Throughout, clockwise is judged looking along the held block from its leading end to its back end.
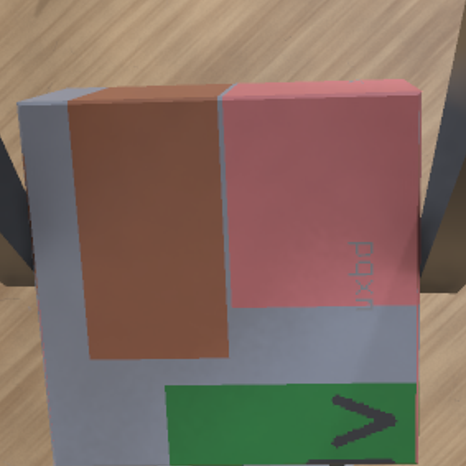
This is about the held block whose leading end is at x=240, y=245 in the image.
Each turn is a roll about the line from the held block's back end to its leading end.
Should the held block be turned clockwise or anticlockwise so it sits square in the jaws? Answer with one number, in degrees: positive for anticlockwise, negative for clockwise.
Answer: 2
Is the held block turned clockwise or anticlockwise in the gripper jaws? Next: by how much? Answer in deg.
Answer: clockwise, 2 deg
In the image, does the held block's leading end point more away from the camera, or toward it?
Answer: away
